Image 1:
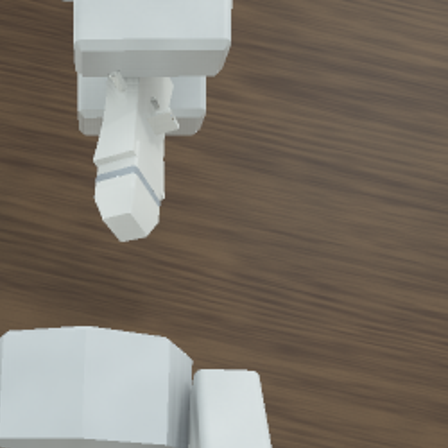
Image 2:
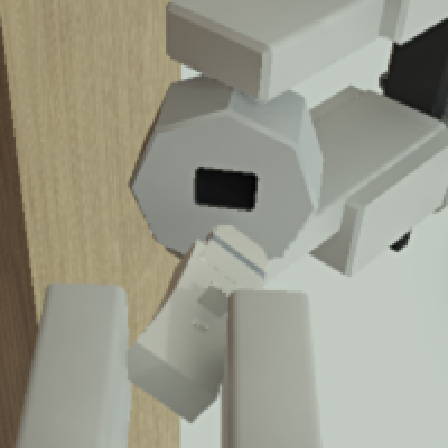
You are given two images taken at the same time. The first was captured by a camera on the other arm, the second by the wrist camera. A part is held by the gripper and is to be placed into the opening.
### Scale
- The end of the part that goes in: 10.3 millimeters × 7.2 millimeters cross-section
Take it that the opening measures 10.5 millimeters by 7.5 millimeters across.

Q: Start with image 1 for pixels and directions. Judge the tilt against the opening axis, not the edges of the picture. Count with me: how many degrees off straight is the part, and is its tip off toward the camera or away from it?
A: 11 degrees, toward the camera.
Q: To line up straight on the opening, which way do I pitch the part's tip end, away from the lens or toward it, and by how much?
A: Away from the lens, 11°
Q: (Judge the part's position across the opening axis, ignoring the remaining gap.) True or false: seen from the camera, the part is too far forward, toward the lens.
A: True
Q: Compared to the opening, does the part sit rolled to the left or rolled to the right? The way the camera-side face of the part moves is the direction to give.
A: left
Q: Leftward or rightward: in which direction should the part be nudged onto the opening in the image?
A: Leftward
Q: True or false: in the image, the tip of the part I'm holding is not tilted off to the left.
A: False
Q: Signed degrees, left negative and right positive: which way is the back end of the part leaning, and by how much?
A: +3°
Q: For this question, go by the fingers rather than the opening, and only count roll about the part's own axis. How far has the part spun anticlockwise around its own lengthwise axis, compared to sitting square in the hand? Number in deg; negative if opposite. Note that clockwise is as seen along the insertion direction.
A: -30
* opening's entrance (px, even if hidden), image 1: (99, 351)
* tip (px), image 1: (125, 227)
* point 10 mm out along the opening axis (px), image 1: (102, 292)
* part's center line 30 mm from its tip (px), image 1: (140, 77)
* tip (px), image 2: (238, 246)
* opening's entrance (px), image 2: (225, 189)
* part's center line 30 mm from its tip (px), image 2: (171, 369)
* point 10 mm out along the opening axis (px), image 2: (217, 224)
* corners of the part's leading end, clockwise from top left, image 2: (228, 223), (264, 250), (247, 268), (213, 242)
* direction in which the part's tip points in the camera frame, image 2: [0.34, -0.64, 0.68]
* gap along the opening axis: 19.3 mm
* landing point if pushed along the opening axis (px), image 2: (251, 176)
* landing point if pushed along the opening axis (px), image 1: (120, 345)
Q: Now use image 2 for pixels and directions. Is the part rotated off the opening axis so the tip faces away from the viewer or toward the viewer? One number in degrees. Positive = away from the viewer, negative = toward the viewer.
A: 2
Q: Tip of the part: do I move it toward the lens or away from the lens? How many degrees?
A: Toward the lens, 2°
